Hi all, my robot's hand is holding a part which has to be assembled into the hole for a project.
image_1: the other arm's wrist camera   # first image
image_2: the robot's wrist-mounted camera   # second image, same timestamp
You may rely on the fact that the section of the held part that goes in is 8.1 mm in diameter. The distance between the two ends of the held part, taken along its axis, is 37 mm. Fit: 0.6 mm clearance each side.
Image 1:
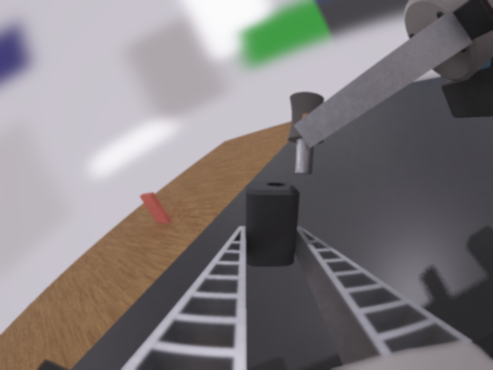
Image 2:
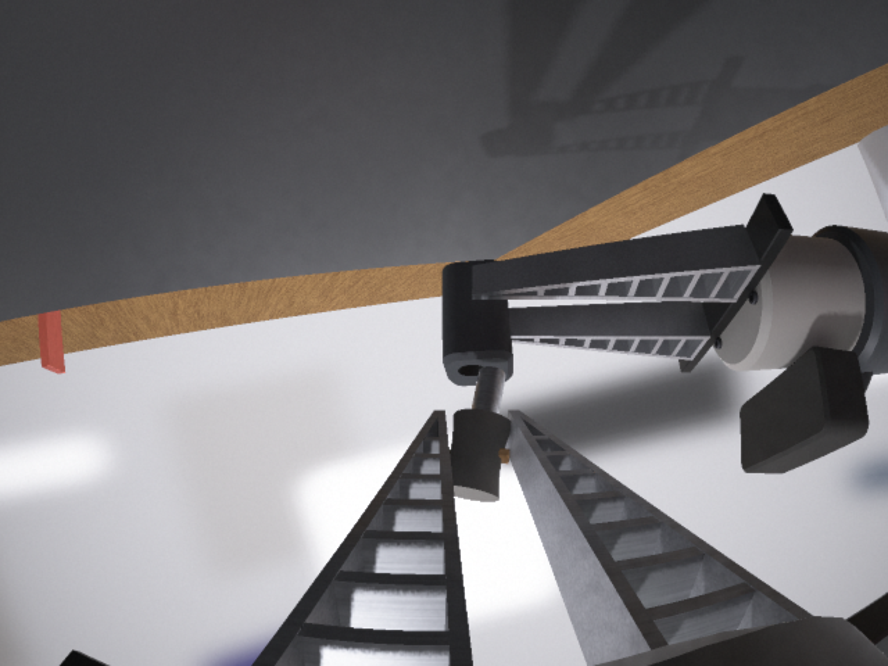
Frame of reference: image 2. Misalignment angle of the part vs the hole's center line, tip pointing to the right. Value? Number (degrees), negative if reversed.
13
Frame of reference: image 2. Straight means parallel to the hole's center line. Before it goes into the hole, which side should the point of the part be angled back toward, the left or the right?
It should be angled back toward the left.
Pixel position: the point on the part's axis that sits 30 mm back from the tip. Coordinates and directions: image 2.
(473, 468)
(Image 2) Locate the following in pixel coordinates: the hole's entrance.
(471, 370)
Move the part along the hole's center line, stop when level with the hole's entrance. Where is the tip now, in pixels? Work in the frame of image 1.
(302, 187)
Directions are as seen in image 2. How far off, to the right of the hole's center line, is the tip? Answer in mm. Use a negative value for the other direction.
6
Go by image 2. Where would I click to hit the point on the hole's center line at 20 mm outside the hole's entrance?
(473, 428)
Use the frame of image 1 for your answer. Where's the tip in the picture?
(303, 173)
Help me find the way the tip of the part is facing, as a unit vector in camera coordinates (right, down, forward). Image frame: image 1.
[-0.08, 1.00, -0.02]
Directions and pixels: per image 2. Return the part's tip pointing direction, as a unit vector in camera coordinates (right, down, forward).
[0.22, -0.83, 0.52]
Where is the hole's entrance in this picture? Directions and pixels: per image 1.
(276, 184)
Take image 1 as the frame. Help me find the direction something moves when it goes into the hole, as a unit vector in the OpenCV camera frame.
[-0.01, 0.98, 0.20]
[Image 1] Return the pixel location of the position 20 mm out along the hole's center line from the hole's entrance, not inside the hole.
(277, 143)
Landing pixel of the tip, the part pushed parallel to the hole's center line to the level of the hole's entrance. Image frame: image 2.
(491, 353)
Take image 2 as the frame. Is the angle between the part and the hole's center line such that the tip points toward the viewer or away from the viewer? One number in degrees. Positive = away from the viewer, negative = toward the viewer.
4
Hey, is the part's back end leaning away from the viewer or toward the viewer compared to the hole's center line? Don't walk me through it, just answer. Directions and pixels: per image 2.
toward
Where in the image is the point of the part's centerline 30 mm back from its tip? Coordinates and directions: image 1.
(306, 112)
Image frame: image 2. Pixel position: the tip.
(492, 372)
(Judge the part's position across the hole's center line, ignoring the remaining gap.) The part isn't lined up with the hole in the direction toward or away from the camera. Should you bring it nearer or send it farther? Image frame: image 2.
Farther
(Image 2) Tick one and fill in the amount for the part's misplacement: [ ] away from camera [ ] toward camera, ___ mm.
Toward camera, 12 mm
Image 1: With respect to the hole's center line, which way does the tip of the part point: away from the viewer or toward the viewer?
toward
